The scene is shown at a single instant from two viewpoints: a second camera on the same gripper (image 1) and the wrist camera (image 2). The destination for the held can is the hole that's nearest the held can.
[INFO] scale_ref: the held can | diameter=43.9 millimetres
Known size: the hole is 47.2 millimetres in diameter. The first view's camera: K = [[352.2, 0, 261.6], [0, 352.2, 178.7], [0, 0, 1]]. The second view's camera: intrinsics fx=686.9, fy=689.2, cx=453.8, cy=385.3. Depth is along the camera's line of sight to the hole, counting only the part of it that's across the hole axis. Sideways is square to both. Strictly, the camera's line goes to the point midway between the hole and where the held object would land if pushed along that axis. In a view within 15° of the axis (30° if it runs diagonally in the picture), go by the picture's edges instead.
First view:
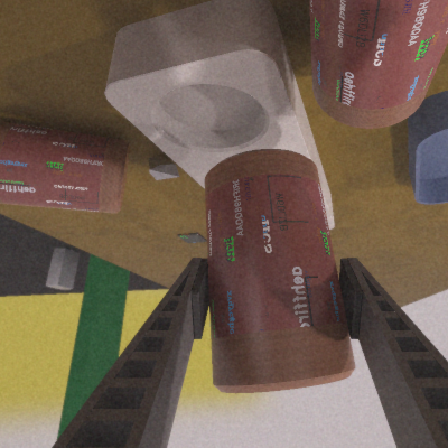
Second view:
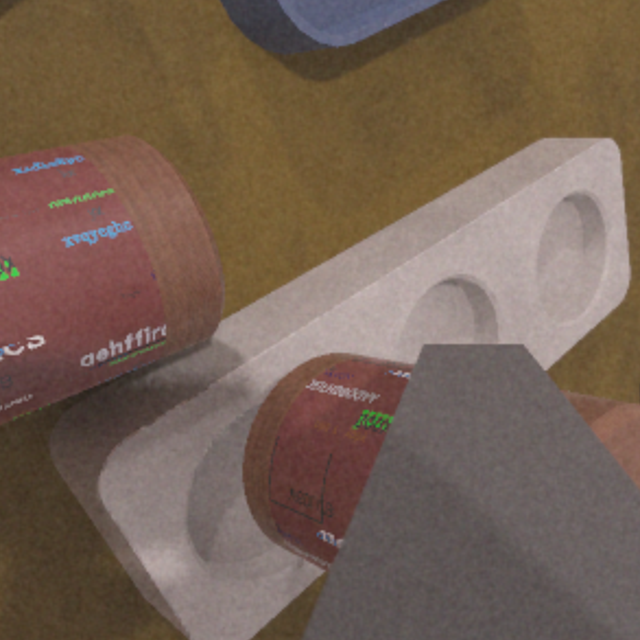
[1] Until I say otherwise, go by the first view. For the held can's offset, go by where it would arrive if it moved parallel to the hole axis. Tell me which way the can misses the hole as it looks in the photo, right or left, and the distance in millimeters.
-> Right, 20.3 millimeters
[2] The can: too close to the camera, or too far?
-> Too close
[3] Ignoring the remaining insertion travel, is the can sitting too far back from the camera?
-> No.
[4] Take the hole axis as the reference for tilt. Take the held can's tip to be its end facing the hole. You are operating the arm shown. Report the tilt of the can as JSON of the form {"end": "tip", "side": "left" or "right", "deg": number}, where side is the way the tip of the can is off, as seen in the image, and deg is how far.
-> {"end": "tip", "side": "left", "deg": 5}
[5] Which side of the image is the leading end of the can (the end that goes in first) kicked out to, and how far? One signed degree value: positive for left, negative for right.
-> 5°
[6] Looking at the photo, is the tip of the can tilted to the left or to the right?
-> To the left.
